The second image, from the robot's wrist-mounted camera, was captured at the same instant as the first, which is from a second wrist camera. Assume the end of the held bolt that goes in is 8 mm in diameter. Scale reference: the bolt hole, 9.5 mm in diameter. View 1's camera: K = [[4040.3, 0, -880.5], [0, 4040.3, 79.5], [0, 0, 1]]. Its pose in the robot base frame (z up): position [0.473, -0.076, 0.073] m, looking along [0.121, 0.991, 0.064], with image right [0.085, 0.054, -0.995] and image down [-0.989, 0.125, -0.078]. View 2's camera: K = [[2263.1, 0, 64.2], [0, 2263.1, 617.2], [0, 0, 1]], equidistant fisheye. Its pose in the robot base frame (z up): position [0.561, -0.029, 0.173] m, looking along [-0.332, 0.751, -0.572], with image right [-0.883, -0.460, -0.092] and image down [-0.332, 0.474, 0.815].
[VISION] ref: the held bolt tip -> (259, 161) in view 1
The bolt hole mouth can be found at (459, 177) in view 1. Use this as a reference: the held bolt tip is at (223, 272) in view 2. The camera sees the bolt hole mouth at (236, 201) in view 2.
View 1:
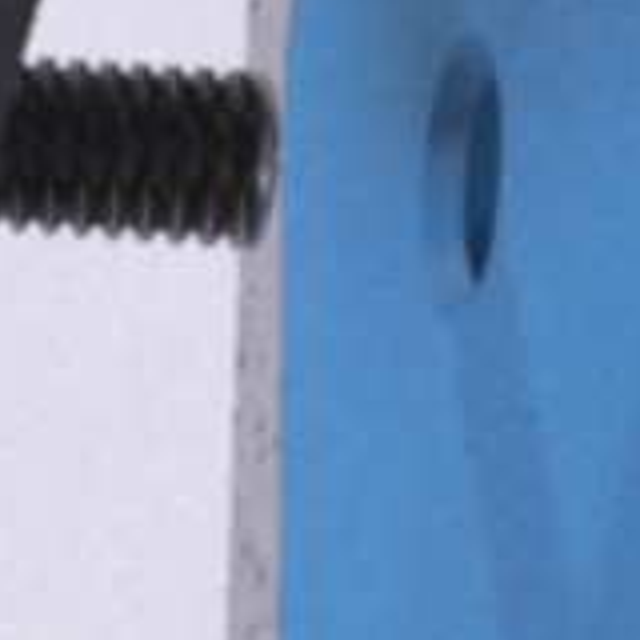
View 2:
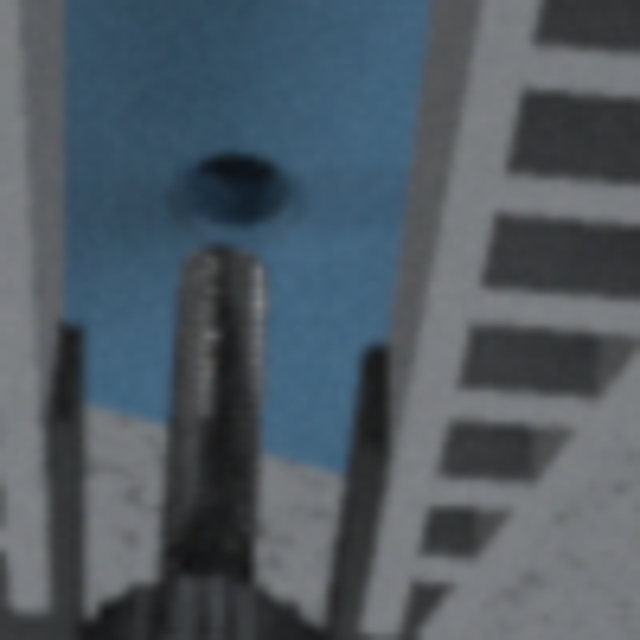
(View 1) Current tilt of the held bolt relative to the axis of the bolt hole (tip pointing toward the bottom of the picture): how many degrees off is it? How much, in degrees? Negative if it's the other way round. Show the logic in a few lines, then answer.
Tip at (259, 161)
10 mm back along its center line: (20, 143)
If it were straight, that would be at (20, 142)
The difference has a component of 1.4 px toward the bottom of the picture
At about 23.55 px/mm, that's 1.4 / 23.55 = 0.1 mm
Its back end leans asin(0.1 / 10) = 1° that way, so its tip points toward the top of the picture
Answer: -1
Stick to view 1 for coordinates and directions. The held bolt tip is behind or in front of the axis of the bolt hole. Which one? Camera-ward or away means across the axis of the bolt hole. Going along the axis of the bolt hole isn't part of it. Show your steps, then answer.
View 1: tip at (259, 161), bolt hole at (459, 177)
View 2: tip at (223, 272), bolt hole at (236, 201)
Let g be the gap along the axis, d the offset away from view 1's camera, and s the offset downward in view 1
s ≈ 0.0 mm
In view 1 it looks 8.1 mm out along the axis: 0.97 g + 0.25 d = 8.1
In view 2 it looks -0.7 mm across the axis (right is positive): -0.58 d + 0.82 s = -0.7
Solving: g = 8.0 mm, d = 1.2 mm
Answer: Behind
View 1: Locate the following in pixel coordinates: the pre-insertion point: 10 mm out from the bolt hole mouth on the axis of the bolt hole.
(218, 158)
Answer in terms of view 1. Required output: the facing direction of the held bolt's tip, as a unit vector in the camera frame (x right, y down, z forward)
[1.00, 0.07, -0.06]
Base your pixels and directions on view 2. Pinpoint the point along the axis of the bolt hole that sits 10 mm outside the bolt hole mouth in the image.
(231, 281)
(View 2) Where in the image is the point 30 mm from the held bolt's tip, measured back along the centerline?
(207, 547)
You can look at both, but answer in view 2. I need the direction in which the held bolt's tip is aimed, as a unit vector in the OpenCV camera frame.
[0.09, -0.82, 0.57]
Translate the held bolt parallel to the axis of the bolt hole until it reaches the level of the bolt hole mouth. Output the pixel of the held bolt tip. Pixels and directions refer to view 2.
(228, 207)
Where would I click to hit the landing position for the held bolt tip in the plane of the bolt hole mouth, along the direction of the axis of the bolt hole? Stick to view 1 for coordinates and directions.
(452, 176)
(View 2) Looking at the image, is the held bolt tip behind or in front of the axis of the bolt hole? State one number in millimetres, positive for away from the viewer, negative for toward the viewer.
0.9
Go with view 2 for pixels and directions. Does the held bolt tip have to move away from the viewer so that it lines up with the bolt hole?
No
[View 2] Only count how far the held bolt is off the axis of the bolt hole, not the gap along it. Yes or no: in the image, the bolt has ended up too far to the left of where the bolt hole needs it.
Yes
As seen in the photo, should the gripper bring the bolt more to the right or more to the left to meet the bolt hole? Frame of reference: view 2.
It should bring it more to the right.
